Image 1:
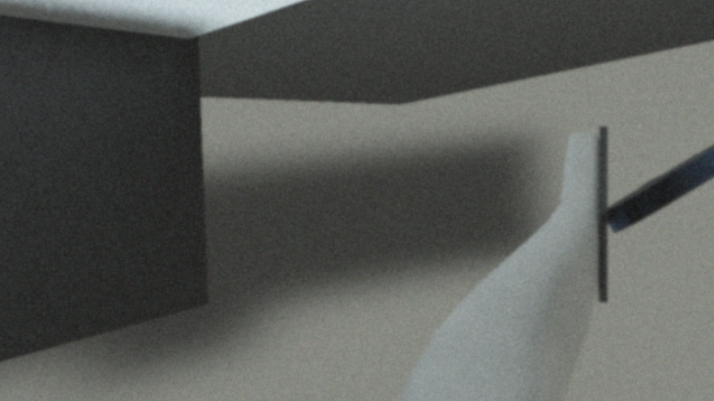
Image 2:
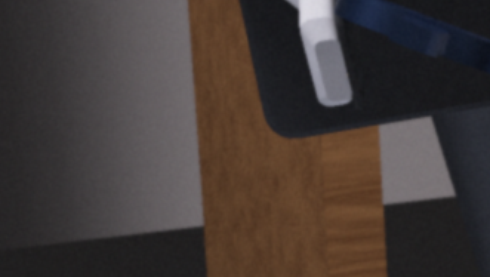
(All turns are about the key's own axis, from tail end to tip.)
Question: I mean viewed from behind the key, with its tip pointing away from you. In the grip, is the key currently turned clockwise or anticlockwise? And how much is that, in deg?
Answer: 30 deg anticlockwise
